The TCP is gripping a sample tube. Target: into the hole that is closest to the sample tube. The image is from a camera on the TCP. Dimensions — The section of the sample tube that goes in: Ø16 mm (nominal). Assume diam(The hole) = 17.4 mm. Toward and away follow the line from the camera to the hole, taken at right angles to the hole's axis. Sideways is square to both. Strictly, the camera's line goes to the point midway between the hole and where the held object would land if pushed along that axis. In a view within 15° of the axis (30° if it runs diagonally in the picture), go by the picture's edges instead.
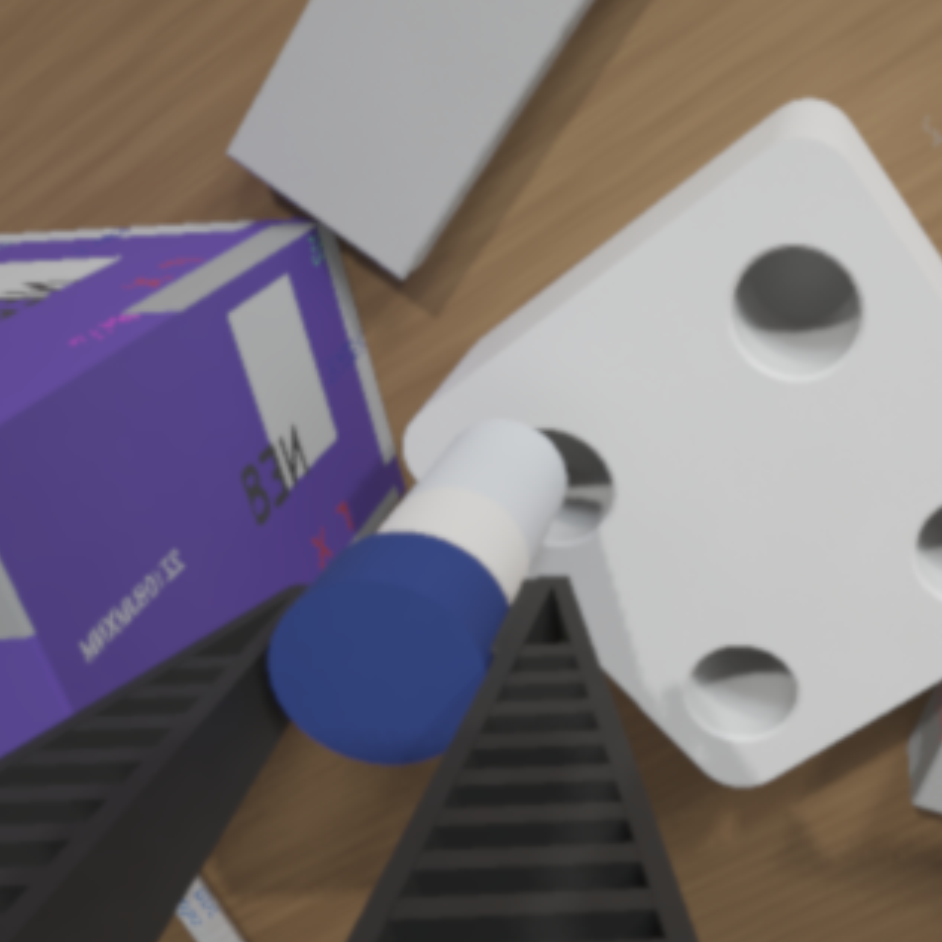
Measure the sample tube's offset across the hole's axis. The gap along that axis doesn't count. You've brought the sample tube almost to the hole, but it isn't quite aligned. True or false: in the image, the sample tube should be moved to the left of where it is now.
False
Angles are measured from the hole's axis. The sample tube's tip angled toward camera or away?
away
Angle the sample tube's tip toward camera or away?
toward
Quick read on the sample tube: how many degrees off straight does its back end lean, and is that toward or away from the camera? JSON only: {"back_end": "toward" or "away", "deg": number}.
{"back_end": "toward", "deg": 6}
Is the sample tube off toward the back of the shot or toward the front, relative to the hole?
Toward the front
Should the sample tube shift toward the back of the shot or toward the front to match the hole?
Toward the back
